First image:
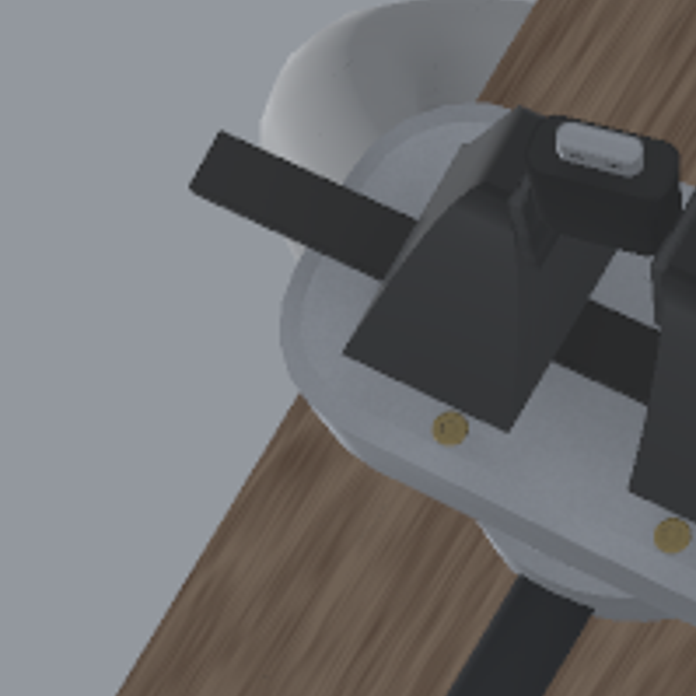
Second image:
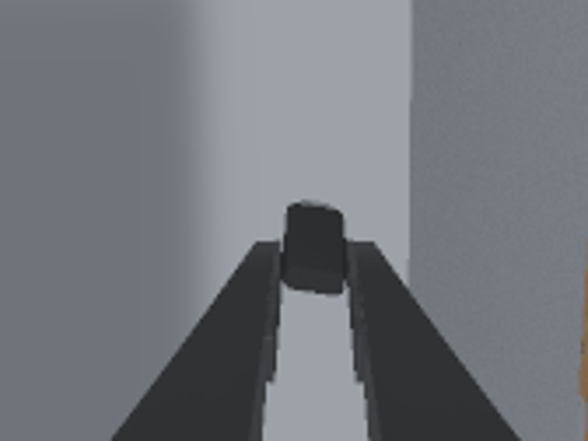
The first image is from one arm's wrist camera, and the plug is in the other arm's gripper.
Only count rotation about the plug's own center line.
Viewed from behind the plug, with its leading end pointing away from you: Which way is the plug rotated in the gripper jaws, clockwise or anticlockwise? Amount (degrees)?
clockwise, 9 deg

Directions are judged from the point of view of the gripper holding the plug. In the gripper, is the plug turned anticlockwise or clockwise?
clockwise

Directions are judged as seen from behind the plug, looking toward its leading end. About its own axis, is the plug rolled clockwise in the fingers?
yes
